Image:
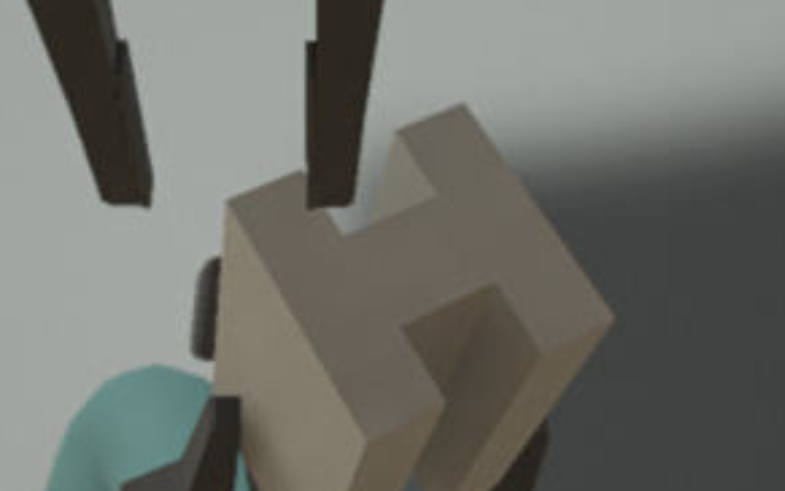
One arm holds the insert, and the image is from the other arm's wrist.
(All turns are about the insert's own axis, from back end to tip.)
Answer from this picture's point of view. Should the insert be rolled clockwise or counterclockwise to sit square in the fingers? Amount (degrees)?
clockwise, 27°
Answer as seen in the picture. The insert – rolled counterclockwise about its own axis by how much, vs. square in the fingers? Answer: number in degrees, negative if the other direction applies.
27
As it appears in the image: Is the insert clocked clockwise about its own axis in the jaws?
no
